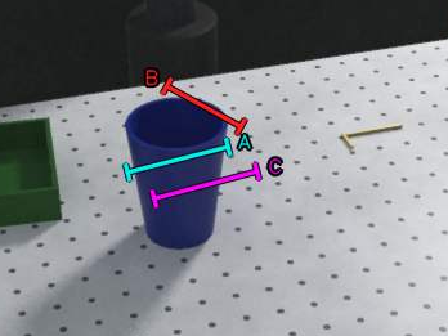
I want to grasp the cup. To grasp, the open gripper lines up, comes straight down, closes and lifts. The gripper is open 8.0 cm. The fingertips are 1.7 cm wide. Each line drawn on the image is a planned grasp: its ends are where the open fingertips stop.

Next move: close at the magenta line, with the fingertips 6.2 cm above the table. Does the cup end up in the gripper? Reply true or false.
false
